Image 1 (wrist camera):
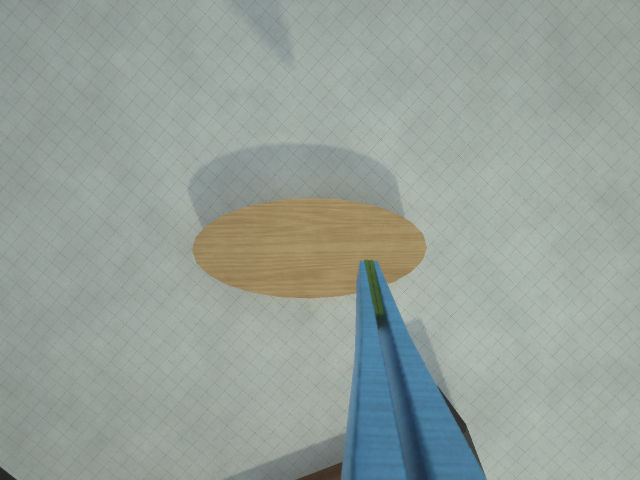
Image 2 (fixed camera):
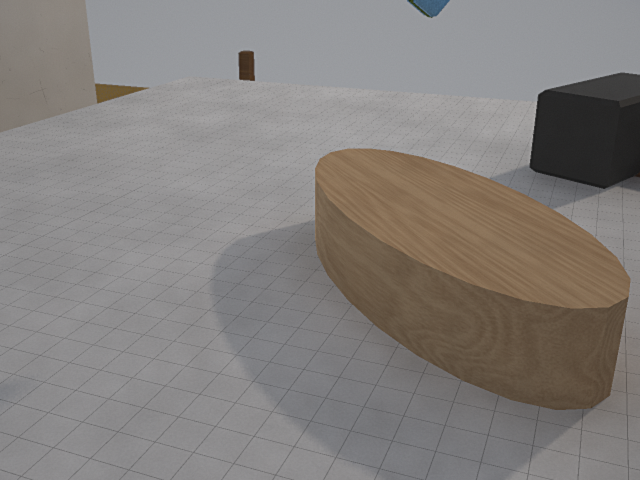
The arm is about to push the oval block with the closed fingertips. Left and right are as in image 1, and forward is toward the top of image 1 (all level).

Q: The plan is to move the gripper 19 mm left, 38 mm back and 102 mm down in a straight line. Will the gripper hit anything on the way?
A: Yes
